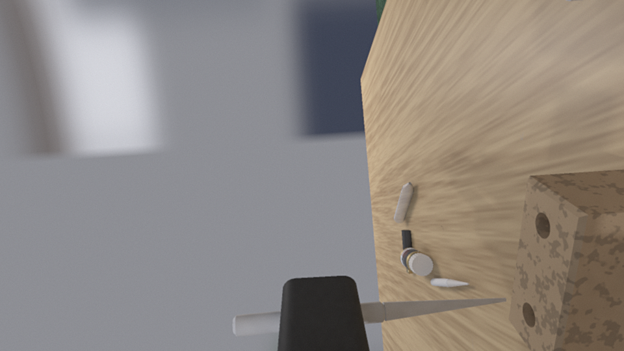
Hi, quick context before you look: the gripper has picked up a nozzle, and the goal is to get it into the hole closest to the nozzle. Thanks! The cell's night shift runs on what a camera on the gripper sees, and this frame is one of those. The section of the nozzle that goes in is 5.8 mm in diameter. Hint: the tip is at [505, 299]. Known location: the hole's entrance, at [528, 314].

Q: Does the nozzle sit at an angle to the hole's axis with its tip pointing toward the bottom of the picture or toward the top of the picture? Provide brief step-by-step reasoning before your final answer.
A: Tip at [505, 299]
50 mm back along its center line: [349, 314]
If it were straight, that would be at [349, 310]
The difference has a component of 4.4 px toward the bottom of the picture
At about 3.33 px/mm, that's 4.4 / 3.33 = 1.3 mm
Its back end leans asin(1.3 / 50) = 1° that way, so its tip points toward the top of the picture
=> Up
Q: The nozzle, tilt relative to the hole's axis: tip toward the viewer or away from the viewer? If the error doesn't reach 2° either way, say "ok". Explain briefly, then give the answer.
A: If it were straight, the nozzle would be seen about 67° from end-on
It's seen about 66° from end-on
Its back end leans 67 - 66 = 1° toward the viewer, so its tip points away from the viewer
=> ok
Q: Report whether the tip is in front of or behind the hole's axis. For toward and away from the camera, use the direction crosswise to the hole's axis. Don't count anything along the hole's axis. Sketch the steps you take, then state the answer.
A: Tip at [505, 299], hole at [528, 314]
Gap along the axis ≈ 8.0 mm
Pushed straight in, it lands at [530, 297]
Its miss has a component of 5.6 px toward the viewer
Scale that way ≈ 1.5 px/mm
Offset = 5.6 / 1.5 = 3.7 mm
=> In front
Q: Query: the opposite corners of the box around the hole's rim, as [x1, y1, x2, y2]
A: [522, 302, 535, 327]
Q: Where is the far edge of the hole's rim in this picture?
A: [523, 315]
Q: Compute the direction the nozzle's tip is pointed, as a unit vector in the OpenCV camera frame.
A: [1.00, -0.09, 0.03]
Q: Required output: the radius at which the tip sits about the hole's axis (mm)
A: 6.3
